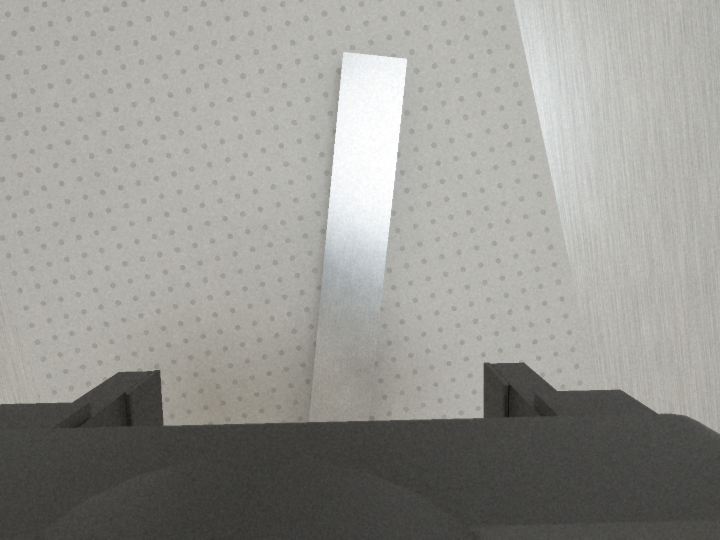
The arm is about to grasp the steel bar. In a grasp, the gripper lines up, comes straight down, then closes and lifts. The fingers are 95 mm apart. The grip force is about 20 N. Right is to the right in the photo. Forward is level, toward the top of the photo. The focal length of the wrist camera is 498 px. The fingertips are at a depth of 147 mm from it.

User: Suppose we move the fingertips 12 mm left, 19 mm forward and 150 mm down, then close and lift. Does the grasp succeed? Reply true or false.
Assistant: true

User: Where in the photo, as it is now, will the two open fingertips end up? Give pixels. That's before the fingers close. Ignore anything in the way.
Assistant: [237, 276] and [397, 272]

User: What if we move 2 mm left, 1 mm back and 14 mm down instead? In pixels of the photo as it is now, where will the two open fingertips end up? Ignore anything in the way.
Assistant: [173, 384] and [465, 377]

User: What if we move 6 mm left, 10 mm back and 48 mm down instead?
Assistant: [195, 379] and [436, 373]

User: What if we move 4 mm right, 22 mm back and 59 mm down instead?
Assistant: [228, 396] and [455, 391]

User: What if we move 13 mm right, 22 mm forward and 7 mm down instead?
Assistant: [210, 320] and [520, 314]

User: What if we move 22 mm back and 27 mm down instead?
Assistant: [194, 429] and [461, 423]

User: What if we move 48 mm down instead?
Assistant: [209, 353] and [451, 348]
